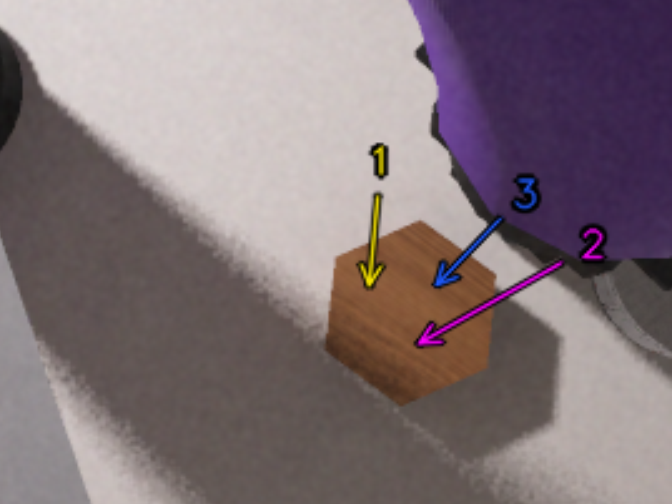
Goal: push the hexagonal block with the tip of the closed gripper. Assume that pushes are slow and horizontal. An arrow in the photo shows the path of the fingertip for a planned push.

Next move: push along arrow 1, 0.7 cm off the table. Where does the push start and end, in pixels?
From (377, 195) to (369, 285)

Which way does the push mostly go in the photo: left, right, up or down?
down

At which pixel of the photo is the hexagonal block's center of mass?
(410, 313)

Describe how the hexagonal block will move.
It slides, and turns counterclockwise by about 20° (seen from above).
